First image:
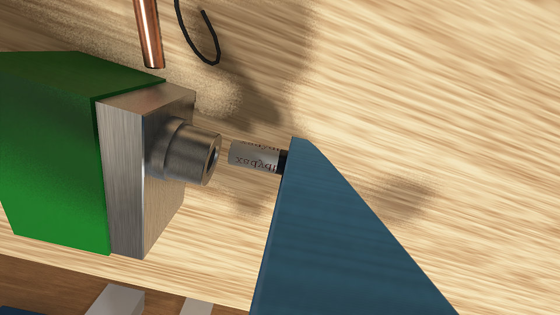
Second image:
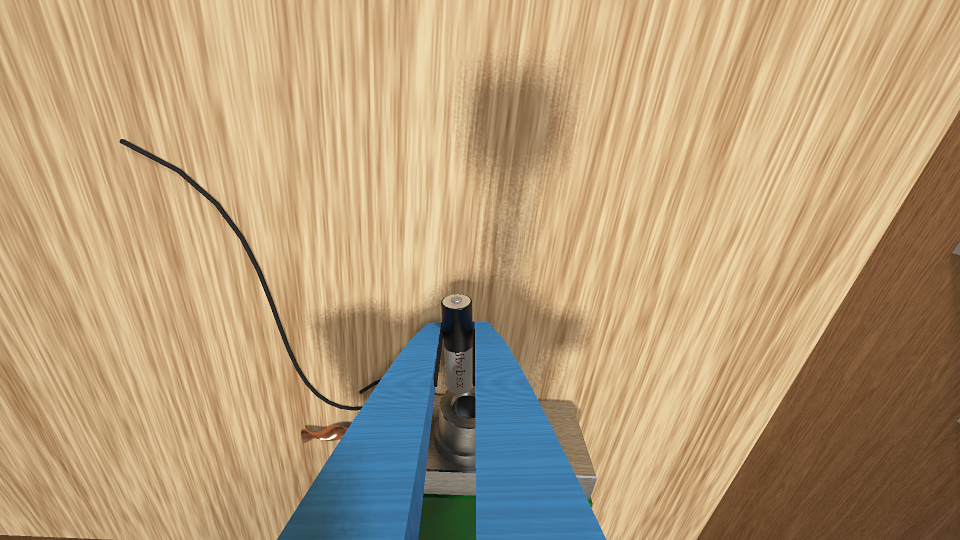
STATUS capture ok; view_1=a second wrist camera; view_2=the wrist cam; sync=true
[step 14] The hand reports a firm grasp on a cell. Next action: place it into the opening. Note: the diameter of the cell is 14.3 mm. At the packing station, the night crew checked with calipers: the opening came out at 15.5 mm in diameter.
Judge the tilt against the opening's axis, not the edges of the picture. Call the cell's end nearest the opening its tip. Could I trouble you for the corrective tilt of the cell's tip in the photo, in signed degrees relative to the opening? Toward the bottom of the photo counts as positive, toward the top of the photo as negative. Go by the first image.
-5°

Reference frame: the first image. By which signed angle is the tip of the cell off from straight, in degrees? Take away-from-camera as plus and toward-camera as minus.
+3°

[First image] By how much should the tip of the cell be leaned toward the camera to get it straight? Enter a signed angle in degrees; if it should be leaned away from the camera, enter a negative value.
3°

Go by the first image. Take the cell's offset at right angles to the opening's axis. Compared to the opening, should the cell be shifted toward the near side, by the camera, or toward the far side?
Toward the near side, 2.8 mm.
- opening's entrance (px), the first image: [212, 160]
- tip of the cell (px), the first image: [231, 151]
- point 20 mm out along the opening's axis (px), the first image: [249, 170]
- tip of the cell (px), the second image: [460, 384]
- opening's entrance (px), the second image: [468, 404]
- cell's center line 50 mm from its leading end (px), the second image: [456, 301]
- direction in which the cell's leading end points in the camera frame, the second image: [0.01, 0.90, 0.43]
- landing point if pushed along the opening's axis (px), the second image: [459, 395]
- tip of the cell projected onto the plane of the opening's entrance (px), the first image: [217, 147]

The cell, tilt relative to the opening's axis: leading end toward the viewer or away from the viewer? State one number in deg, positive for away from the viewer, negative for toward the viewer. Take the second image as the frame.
0
